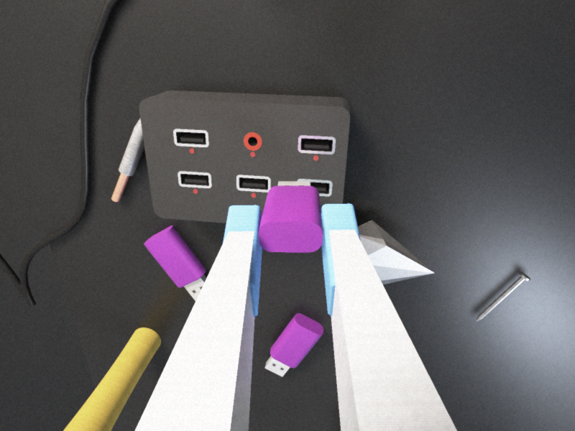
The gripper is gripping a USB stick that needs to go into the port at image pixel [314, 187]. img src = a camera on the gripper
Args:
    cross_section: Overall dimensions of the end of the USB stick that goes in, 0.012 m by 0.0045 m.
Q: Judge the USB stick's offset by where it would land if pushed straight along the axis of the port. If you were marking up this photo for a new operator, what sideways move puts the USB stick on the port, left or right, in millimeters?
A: Right, 7.6 mm
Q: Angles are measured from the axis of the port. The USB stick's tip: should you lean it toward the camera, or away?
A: toward
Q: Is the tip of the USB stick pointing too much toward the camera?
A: No
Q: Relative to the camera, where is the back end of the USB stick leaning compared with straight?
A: Toward the camera
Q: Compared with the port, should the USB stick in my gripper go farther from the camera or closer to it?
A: It should go farther from the camera.
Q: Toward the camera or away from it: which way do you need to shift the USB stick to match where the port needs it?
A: Away
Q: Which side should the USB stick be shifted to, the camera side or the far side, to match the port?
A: The far side, 3.1 mm.
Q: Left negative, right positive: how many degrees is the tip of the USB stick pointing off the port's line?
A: -5°
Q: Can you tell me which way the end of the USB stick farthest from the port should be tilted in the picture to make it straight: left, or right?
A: Left
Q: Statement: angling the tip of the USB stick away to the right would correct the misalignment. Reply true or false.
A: true
